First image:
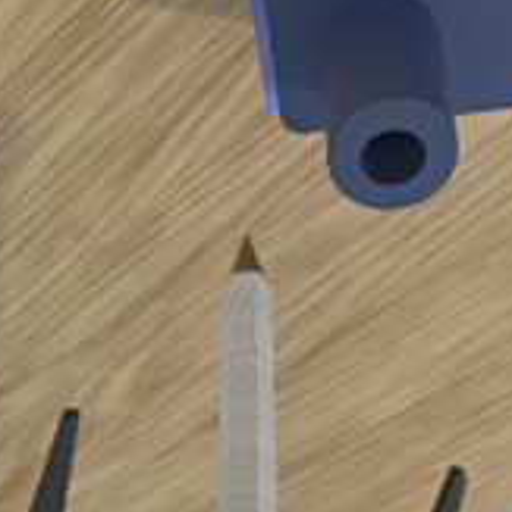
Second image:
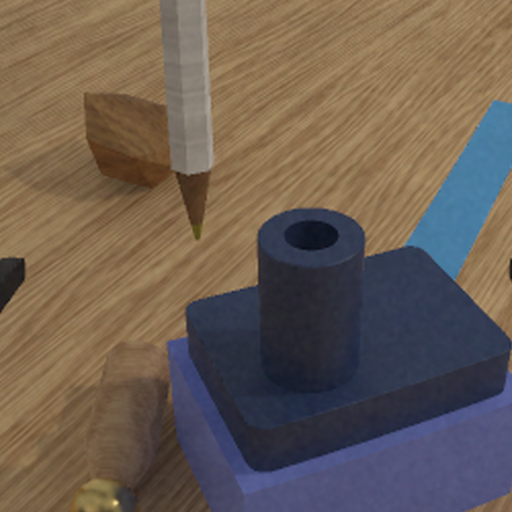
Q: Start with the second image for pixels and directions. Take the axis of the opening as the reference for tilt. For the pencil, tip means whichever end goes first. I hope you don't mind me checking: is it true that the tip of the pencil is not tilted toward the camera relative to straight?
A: No

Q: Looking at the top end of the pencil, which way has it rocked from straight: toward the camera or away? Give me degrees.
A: Away from the camera, 4.3°

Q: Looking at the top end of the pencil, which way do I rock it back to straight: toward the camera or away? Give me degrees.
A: Toward the camera, 4.3°

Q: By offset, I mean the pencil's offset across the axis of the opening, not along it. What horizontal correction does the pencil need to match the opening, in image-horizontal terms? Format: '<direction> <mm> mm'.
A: right 26.2 mm

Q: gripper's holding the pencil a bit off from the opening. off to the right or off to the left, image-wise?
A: to the left

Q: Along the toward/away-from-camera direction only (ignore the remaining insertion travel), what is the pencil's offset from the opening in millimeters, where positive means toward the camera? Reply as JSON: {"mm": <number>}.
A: {"mm": 16.7}

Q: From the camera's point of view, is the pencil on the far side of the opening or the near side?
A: The near side

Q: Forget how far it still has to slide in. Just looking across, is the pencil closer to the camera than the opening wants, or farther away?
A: closer
